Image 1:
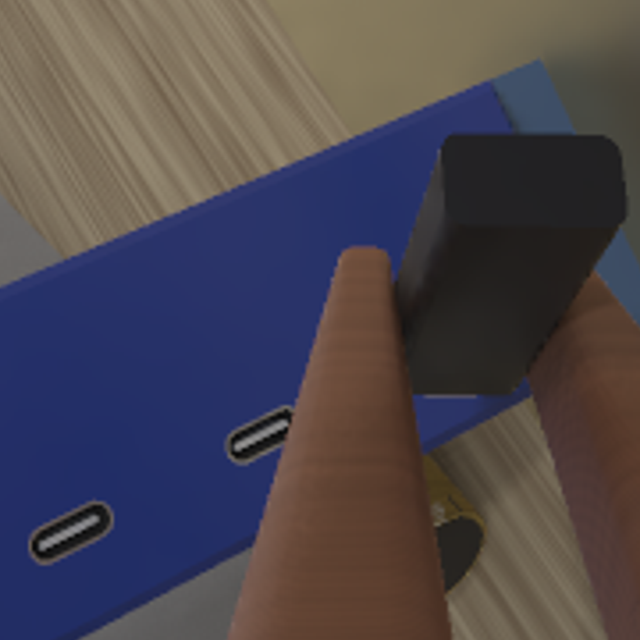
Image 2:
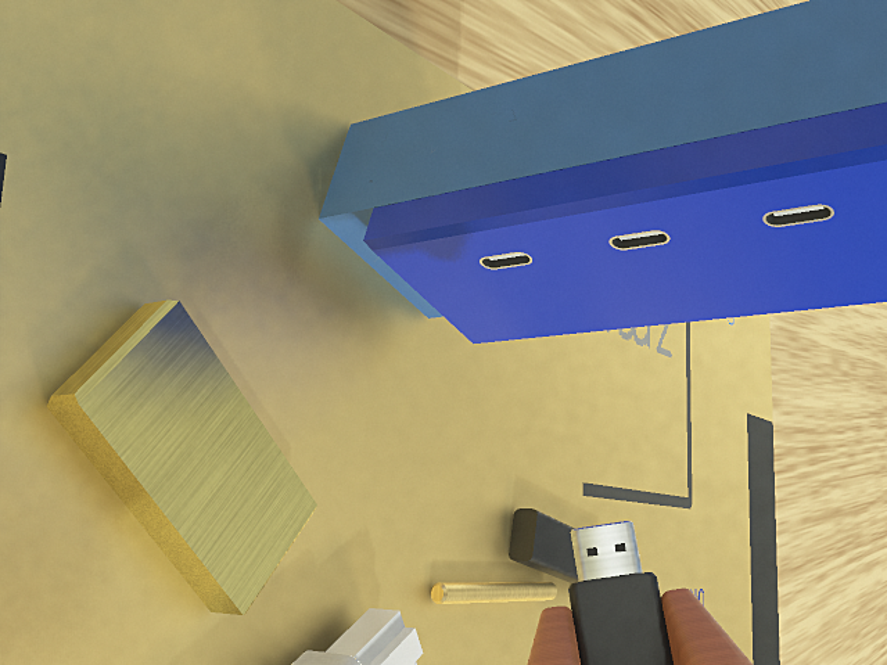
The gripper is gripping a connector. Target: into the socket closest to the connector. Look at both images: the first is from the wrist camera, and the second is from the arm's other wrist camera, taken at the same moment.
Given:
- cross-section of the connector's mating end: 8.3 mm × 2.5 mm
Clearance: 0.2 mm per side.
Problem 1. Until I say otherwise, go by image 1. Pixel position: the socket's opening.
(264, 434)
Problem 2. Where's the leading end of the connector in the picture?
(436, 381)
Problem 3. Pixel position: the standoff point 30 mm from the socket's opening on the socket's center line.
(381, 419)
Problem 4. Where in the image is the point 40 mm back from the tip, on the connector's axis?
(513, 221)
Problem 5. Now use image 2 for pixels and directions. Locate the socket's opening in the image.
(639, 240)
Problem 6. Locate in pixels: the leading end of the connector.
(601, 525)
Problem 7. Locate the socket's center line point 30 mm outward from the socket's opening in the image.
(608, 422)
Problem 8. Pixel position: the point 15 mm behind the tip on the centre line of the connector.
(622, 643)
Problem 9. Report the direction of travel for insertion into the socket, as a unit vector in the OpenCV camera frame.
[0.22, -0.87, 0.45]
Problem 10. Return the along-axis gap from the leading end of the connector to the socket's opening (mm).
43.8 mm
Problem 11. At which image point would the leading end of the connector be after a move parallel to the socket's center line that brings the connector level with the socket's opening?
(646, 249)
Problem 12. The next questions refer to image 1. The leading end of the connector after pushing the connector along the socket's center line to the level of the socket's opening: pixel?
(254, 412)
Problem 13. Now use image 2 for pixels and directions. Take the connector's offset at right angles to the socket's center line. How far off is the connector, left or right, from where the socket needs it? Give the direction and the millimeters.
1.2 mm right
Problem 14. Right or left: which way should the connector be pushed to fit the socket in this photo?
It should be pushed to the left.
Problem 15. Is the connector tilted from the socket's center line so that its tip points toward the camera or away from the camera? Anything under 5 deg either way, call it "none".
toward
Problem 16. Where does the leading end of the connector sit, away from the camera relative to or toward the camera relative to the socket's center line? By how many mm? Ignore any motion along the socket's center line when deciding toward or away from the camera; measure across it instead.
away, 2.2 mm
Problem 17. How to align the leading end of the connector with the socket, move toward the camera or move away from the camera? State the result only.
toward
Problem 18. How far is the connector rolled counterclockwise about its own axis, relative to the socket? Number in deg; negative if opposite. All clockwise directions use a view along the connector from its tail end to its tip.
-27
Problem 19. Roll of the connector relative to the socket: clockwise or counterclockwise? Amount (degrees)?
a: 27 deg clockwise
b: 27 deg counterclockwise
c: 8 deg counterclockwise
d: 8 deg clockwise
a
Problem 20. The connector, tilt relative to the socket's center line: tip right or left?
left
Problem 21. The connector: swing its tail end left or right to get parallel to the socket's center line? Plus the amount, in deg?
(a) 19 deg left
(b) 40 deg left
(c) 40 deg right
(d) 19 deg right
a
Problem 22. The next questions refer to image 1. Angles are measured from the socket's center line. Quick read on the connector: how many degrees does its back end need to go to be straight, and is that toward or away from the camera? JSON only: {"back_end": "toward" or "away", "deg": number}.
{"back_end": "away", "deg": 17}
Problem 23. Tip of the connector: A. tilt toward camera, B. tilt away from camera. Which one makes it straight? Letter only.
A
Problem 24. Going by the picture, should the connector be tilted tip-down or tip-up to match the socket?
tip-up
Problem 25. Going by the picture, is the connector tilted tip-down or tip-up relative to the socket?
tip-down
